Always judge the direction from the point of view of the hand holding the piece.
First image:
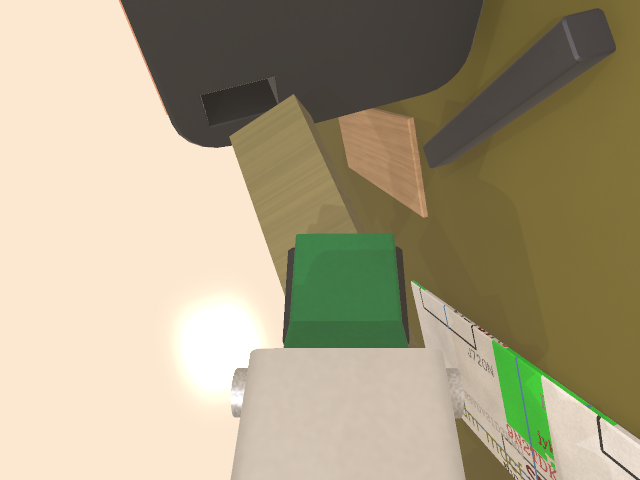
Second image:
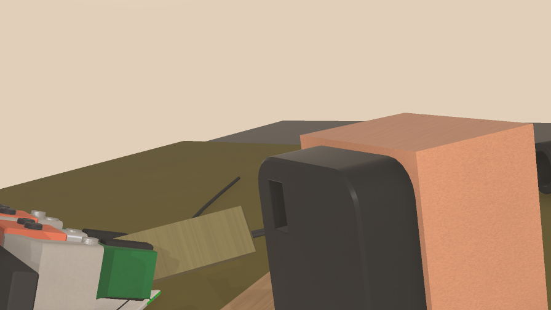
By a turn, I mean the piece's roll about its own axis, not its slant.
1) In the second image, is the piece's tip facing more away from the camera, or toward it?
away
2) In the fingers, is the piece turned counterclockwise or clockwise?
counterclockwise
